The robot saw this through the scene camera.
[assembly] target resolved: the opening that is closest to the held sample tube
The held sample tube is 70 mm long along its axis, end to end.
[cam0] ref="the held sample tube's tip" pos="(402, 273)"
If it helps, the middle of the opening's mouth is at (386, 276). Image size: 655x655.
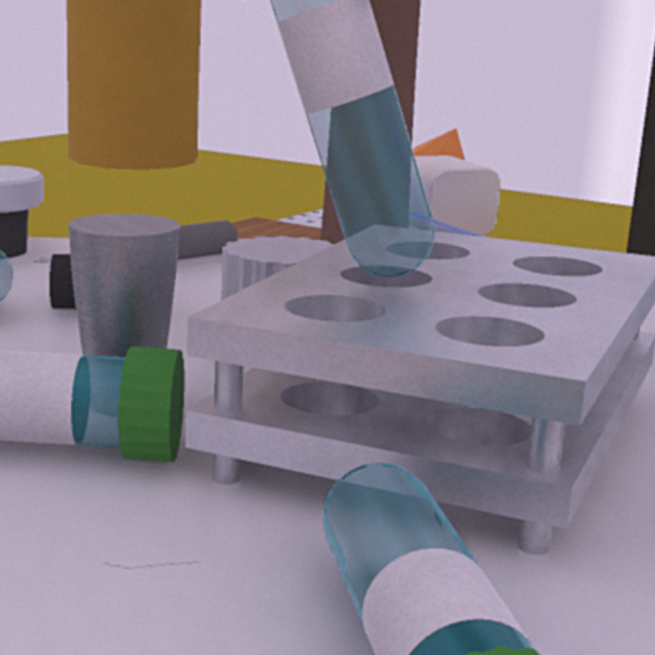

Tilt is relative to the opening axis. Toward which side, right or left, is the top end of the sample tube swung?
left
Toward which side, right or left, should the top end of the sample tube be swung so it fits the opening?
right
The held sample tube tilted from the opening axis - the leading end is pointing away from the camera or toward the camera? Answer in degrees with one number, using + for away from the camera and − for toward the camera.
-1
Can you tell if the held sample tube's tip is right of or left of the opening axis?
Right
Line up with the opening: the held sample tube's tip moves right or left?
Left
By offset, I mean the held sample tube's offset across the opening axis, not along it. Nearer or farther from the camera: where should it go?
farther
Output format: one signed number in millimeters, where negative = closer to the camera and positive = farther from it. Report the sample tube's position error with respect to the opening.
-6.4
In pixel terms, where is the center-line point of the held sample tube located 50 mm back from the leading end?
(323, 14)
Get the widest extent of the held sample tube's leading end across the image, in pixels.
18 px
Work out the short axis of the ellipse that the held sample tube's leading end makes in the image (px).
4 px
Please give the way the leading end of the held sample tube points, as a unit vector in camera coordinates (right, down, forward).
[0.32, 0.92, 0.23]
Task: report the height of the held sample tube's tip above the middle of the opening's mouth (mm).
2.2 mm
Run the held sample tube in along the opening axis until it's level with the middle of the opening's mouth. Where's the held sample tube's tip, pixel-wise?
(401, 284)
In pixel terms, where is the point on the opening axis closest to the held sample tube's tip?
(386, 265)
